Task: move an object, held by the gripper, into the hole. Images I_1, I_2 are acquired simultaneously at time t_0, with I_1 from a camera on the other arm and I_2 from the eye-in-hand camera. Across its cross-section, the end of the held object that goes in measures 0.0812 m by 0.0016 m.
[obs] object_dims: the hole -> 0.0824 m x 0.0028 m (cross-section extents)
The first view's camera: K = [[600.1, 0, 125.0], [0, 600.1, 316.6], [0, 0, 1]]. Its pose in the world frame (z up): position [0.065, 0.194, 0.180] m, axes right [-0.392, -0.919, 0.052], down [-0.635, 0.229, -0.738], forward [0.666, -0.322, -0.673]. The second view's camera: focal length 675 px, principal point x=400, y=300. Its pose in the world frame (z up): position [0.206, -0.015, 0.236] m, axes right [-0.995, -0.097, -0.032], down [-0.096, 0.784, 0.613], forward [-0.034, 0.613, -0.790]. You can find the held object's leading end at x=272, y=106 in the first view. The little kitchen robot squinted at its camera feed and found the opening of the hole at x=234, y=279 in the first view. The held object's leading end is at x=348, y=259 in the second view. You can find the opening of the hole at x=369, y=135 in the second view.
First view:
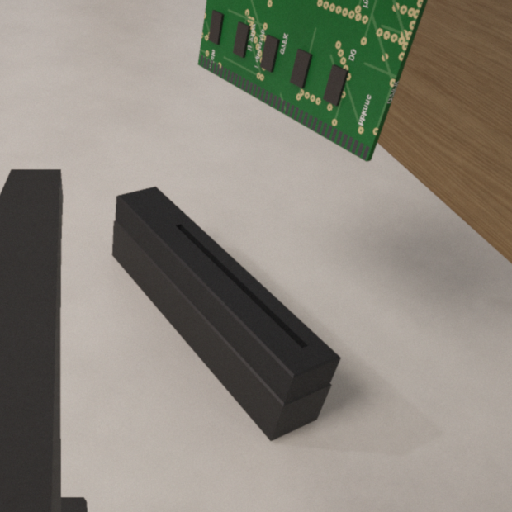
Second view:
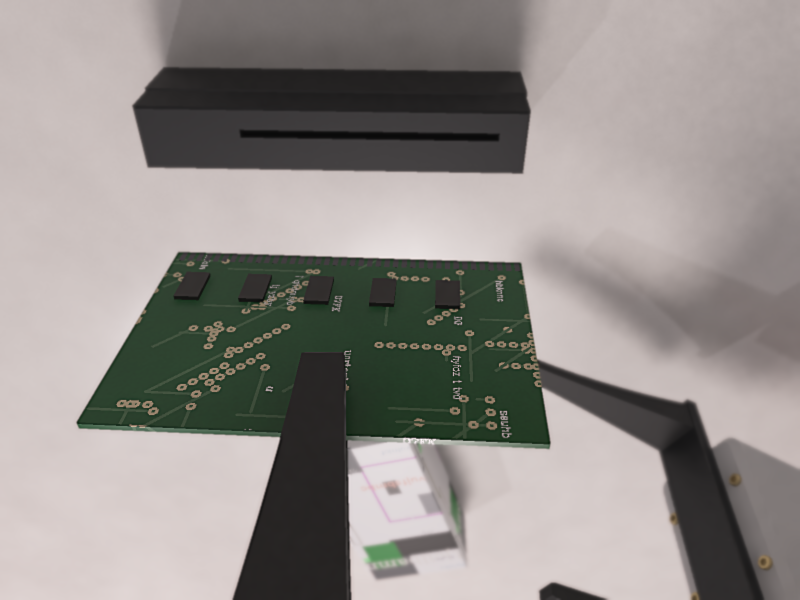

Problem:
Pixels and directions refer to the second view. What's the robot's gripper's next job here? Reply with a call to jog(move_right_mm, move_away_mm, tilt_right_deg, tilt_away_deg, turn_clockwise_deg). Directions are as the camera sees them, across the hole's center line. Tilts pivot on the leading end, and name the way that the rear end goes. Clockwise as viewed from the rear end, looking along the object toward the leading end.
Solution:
jog(0.2, -0.2, 2, 1, 0)
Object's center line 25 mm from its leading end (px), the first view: x=291, y=20
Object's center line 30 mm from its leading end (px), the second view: x=330, y=340
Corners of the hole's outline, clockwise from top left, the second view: x=241, y=129, x=497, y=133, x=496, y=141, x=242, y=137
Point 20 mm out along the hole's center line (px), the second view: x=364, y=164
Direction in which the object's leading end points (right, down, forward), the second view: [0.06, -0.59, 0.80]
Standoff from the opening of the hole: 68.9 mm
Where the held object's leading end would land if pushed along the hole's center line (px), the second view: x=368, y=136
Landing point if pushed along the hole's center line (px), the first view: x=233, y=278
